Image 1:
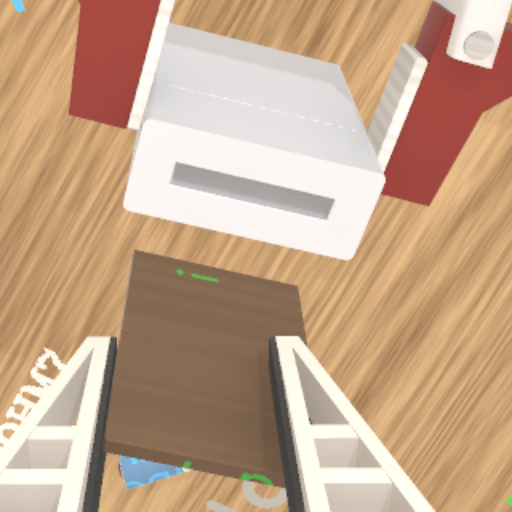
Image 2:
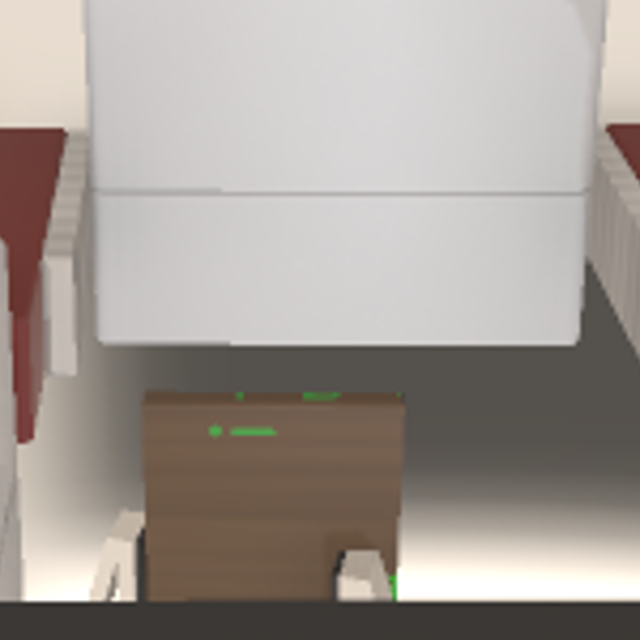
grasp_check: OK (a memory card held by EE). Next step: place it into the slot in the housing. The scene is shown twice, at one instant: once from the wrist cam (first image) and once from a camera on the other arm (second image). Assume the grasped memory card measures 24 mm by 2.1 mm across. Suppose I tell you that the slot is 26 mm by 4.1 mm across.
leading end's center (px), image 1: (215,272)
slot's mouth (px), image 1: (252,192)
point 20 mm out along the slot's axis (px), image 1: (260,272)
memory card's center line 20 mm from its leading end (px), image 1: (215,379)
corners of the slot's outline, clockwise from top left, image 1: (176,163), (334,200), (326,221), (170,184)
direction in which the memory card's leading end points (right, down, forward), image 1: [0.02, -0.42, 0.91]
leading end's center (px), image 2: (272,397)
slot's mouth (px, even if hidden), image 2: (331,287)
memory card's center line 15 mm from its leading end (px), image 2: (271,529)
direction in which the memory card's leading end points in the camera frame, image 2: [-0.02, -0.93, -0.37]
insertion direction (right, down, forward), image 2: [-0.02, -0.93, -0.37]
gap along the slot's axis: 0.0151 m
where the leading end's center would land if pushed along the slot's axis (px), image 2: (273,254)
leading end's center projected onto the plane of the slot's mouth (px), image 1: (214,213)
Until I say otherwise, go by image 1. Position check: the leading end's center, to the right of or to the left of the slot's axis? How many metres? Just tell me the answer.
0.0062 m left
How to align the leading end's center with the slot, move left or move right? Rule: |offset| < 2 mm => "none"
right
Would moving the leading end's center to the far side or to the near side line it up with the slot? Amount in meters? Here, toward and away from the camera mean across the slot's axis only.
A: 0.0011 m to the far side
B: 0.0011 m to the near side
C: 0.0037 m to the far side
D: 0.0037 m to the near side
D
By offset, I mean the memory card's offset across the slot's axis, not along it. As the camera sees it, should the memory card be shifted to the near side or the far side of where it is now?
the near side
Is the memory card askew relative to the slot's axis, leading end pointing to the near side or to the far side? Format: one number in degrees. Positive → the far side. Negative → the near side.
0
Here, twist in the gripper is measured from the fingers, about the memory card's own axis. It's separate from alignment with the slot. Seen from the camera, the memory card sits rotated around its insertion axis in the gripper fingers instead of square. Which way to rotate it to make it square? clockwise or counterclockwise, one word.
counterclockwise
